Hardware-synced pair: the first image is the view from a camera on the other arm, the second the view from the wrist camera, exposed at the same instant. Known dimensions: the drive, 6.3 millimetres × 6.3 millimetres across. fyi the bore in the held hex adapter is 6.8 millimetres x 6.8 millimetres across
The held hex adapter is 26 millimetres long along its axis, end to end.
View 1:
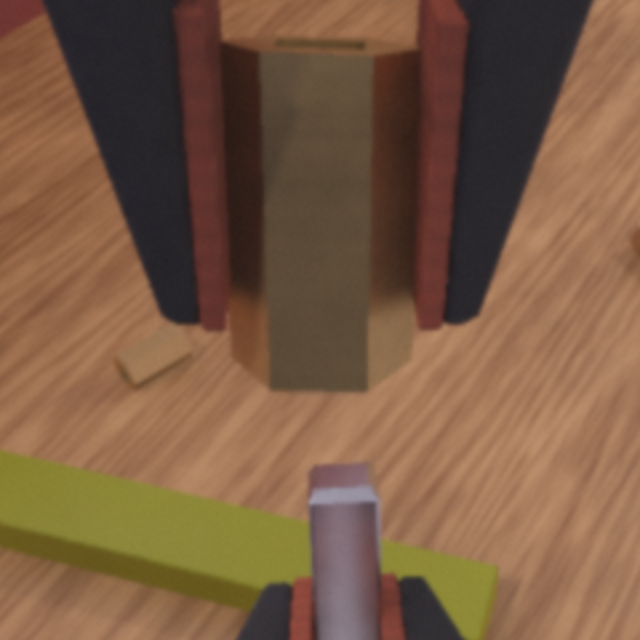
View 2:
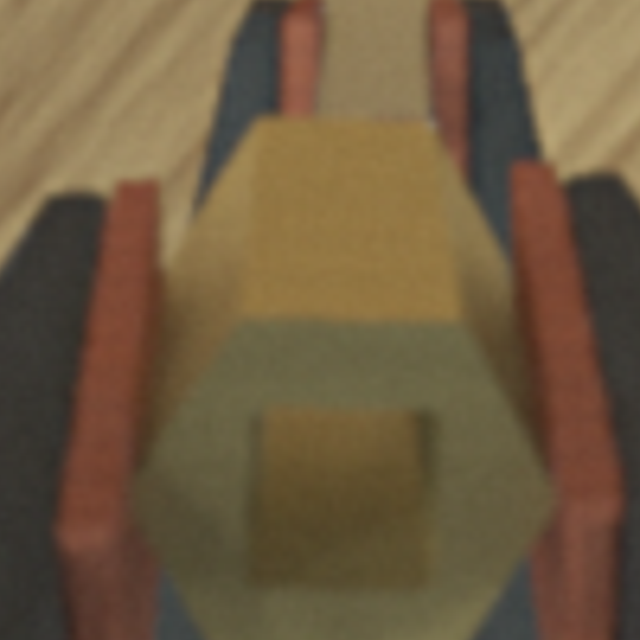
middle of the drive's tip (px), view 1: (342, 475)
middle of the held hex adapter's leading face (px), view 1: (322, 362)
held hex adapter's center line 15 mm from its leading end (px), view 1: (321, 186)
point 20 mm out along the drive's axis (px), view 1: (336, 261)
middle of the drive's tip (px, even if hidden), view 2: (373, 184)
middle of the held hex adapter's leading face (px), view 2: (339, 258)
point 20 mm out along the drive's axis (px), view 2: (368, 327)
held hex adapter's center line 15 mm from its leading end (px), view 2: (341, 383)
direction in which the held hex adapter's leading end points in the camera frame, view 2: [-0.11, -0.14, 0.98]
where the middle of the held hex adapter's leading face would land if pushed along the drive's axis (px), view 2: (344, 185)
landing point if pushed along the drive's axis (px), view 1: (326, 476)
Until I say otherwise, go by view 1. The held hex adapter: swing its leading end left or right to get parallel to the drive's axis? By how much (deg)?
2° right
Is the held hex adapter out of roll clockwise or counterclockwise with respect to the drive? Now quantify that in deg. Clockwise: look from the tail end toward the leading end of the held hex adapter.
3° clockwise
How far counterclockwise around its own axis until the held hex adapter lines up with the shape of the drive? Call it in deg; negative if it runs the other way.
3
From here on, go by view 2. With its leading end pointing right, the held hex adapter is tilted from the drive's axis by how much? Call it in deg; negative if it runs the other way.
-2
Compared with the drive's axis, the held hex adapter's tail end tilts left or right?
right
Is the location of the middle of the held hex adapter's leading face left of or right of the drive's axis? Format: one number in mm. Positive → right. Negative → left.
-1.4
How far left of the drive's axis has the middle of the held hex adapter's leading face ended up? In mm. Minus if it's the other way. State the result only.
1.4
